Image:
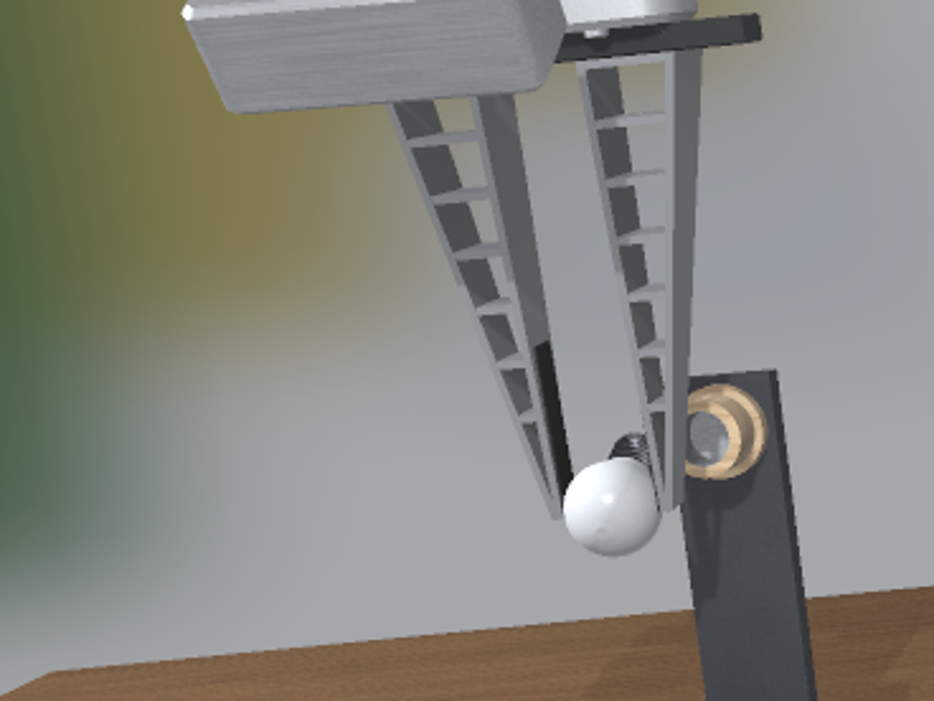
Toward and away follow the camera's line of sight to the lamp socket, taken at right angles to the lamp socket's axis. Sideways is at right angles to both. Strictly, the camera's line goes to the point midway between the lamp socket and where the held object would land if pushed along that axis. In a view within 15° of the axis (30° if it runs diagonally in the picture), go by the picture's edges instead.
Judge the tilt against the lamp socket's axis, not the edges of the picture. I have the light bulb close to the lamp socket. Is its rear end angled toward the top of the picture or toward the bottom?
Bottom
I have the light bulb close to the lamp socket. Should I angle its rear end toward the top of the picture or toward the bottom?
Top
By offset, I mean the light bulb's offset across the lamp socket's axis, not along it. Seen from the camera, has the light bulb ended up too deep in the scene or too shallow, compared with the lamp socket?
Too deep
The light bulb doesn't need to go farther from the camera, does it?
No, it doesn't.
